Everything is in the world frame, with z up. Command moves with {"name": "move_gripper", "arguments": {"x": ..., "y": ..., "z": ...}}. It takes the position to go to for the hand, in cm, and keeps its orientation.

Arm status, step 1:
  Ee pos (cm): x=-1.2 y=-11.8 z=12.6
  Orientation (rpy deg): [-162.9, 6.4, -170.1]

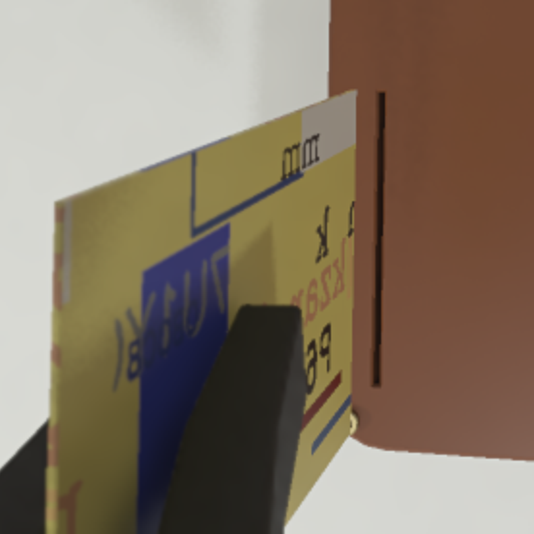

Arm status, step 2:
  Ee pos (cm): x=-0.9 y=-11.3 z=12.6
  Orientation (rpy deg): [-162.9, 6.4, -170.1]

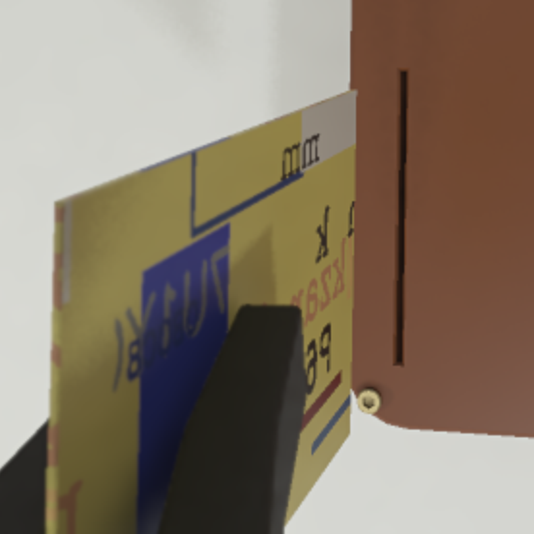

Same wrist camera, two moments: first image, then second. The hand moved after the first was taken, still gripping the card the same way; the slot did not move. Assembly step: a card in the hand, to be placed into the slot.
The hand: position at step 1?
x=-1.2 y=-11.8 z=12.6
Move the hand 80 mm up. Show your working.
Now at x=-0.9 y=-11.3 z=12.6
Move by x=0.0 y=0.0 z=8.0
x: -0.9 + 0.0 = -0.9
y: -11.3 + 0.0 = -11.3
z: 12.6 + 8.0 = 20.6
Answer: {"name": "move_gripper", "arguments": {"x": -0.9, "y": -11.3, "z": 20.6}}
